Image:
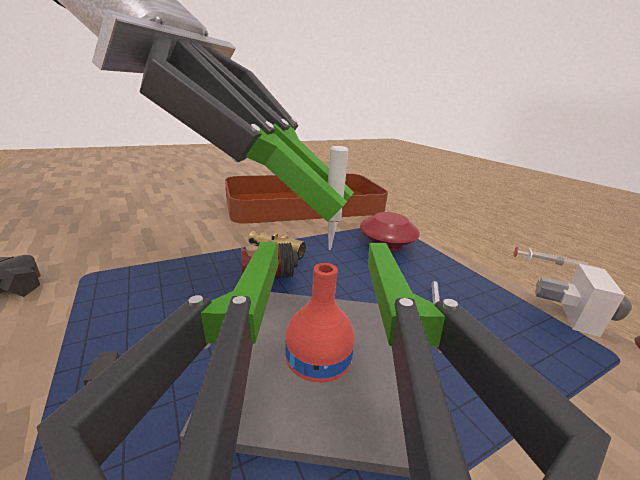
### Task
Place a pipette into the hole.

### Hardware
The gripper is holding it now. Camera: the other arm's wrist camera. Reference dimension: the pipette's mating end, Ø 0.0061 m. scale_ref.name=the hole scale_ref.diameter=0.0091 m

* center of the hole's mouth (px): (325, 268)
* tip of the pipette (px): (329, 249)
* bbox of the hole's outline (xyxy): [318, 265, 332, 272]
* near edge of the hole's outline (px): (325, 272)
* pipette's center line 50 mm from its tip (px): (337, 167)
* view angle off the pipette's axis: 62 deg
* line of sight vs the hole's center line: 59 deg
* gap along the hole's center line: 14.1 mm
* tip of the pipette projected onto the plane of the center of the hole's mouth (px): (328, 269)
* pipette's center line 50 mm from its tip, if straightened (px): (336, 166)
